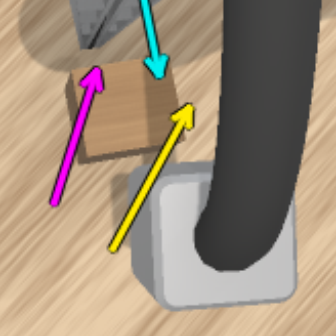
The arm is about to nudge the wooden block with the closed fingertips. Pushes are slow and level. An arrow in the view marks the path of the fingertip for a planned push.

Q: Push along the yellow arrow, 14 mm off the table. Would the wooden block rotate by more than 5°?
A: Yes

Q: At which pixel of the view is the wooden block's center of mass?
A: (120, 112)

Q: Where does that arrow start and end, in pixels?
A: From (112, 249) to (189, 107)
